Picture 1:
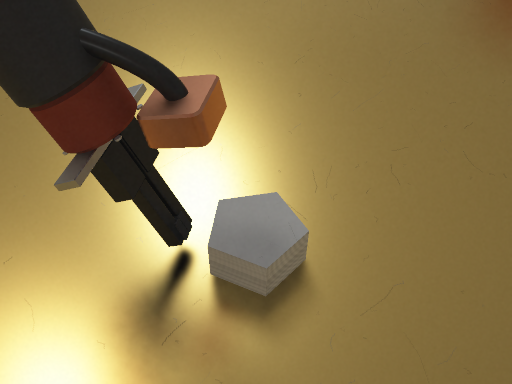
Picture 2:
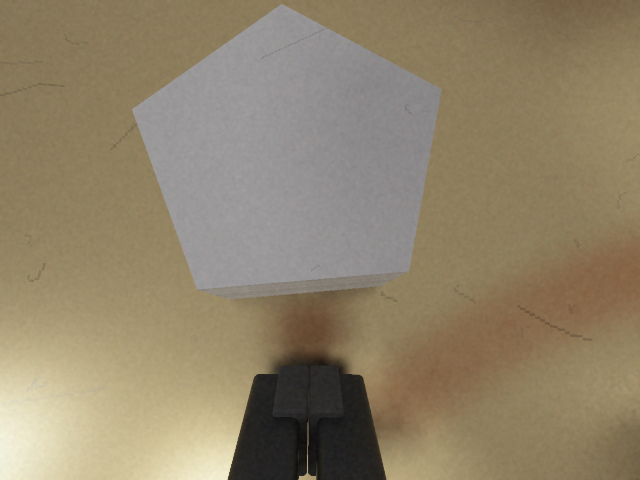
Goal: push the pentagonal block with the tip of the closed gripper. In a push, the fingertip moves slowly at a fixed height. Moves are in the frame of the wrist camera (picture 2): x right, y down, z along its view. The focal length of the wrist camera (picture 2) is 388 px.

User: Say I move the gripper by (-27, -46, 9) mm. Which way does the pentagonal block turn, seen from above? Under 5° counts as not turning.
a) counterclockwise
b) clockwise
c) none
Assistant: b

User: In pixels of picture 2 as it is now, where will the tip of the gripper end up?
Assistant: (213, 213)

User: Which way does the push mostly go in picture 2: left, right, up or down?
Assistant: up
